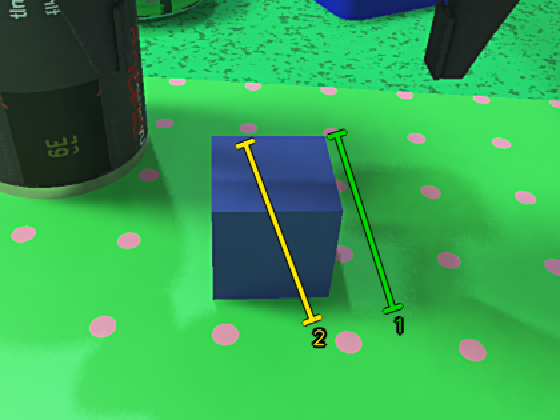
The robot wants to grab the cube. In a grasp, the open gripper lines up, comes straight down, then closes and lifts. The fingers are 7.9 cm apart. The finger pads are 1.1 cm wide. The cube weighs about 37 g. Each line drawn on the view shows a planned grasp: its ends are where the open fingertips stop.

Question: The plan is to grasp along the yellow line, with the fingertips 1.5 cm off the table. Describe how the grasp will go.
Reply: It's held firmly, and lifts cleanly.
